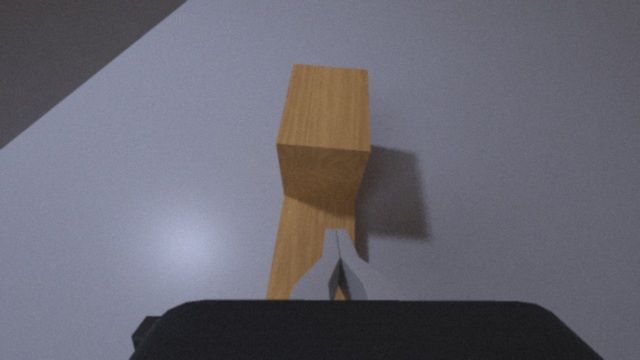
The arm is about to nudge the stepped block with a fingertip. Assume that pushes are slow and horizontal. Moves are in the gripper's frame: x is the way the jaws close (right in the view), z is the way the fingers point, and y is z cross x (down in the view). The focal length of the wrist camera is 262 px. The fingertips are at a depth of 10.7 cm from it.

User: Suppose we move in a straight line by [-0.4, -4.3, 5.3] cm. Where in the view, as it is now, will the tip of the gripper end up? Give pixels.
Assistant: [323, 121]

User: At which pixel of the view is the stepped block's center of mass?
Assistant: [321, 170]

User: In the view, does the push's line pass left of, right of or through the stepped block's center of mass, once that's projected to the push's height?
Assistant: Through it

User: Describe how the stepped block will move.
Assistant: It slides along with almost no turn.

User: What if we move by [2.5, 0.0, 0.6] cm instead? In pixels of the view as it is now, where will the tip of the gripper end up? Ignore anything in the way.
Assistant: [391, 235]

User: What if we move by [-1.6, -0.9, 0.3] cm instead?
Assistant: [295, 218]

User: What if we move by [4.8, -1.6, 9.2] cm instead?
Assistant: [392, 156]
